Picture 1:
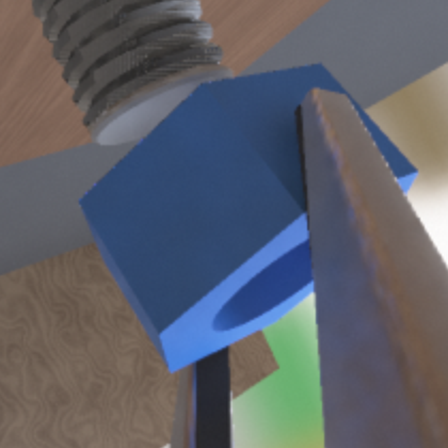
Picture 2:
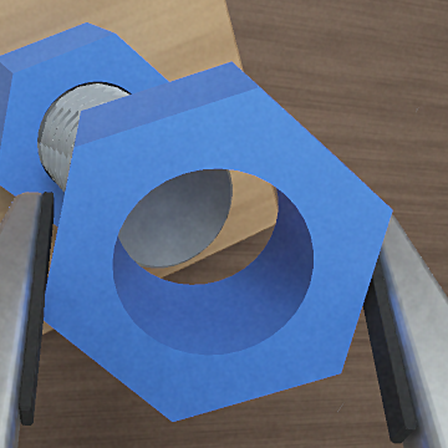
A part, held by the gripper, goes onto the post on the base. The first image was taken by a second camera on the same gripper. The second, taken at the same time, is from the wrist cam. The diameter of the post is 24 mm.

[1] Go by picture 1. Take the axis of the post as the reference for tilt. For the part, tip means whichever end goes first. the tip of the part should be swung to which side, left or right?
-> right
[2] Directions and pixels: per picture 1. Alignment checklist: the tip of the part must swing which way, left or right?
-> right
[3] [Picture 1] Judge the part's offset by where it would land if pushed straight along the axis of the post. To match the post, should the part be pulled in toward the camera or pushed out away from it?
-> Pulled in
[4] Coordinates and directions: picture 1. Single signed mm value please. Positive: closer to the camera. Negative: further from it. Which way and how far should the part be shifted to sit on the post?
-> 1.3
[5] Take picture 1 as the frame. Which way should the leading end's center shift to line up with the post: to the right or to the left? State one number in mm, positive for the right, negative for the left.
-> -2.1
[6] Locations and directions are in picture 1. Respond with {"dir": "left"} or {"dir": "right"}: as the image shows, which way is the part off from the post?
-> {"dir": "right"}
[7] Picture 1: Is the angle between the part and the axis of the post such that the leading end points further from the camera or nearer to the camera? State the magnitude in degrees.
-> Further, 16°
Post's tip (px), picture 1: [164, 112]
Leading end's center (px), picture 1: [205, 165]
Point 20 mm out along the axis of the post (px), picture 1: [222, 236]
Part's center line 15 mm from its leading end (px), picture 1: [264, 246]
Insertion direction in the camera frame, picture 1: [-0.41, -0.89, 0.18]
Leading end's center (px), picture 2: [195, 208]
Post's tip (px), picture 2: [169, 202]
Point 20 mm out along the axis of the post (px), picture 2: [226, 251]
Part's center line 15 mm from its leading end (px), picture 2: [207, 247]
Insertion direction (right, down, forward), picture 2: [-0.32, -0.26, 0.91]
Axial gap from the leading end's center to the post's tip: 9.6 mm
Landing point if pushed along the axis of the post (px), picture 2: [170, 188]
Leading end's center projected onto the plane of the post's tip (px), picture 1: [178, 108]
